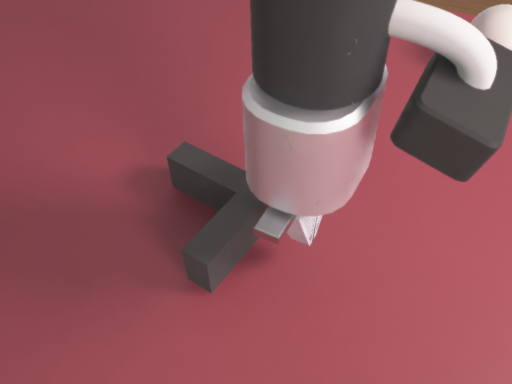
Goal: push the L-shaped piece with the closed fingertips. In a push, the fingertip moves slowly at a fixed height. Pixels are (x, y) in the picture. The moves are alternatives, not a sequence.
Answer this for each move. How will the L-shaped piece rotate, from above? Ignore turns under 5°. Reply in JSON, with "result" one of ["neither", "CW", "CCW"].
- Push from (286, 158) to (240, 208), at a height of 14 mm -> {"result": "CW"}
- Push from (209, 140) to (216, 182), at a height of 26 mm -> {"result": "CCW"}
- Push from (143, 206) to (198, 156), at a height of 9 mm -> {"result": "CW"}
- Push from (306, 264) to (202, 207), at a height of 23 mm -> {"result": "CW"}
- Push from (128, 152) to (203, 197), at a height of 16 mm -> {"result": "neither"}
